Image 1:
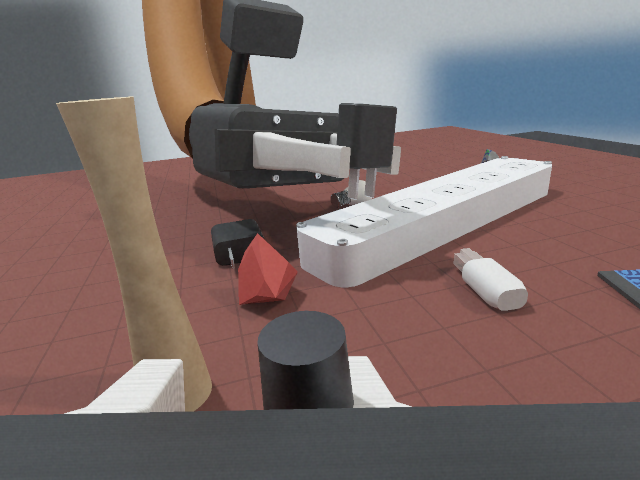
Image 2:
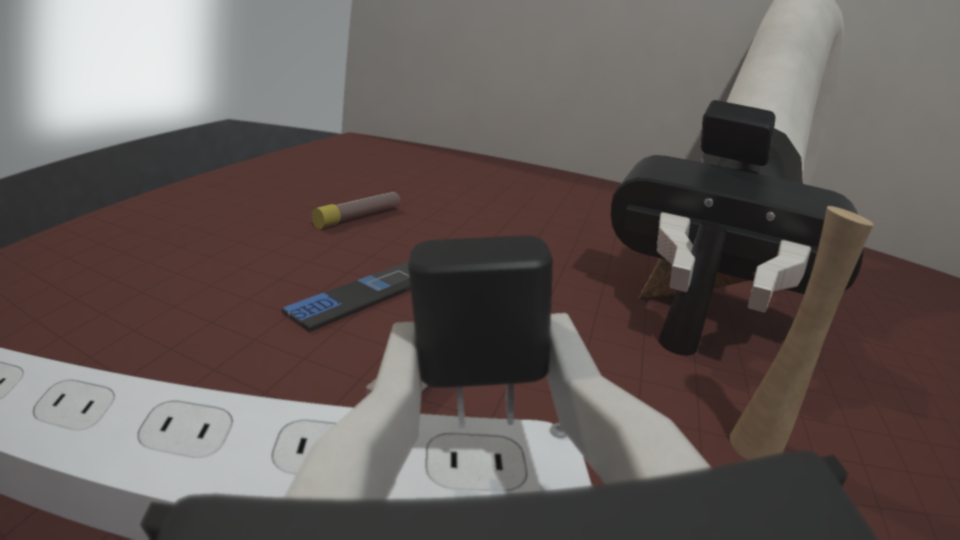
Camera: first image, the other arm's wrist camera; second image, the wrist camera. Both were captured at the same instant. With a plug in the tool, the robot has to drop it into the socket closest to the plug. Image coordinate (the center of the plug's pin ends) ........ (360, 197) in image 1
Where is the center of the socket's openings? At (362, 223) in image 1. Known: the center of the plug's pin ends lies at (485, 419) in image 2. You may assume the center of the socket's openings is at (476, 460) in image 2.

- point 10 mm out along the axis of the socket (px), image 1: (361, 206)
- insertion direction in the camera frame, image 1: [0.07, 0.92, 0.39]
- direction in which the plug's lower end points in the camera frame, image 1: [-0.05, 0.95, 0.30]
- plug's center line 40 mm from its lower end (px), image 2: (480, 285)
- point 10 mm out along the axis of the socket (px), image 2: (480, 435)
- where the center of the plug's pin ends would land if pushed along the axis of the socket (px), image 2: (478, 460)
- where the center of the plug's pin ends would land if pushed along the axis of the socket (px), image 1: (361, 223)

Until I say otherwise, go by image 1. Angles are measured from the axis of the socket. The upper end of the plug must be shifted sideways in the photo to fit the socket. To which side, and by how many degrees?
Left, 6°

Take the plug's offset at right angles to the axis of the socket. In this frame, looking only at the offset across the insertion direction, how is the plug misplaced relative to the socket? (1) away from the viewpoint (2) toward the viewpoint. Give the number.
2

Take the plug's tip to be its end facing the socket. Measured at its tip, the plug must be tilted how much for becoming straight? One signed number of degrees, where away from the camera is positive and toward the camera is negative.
+6°

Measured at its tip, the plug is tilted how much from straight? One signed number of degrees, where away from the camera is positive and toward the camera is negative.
-6°
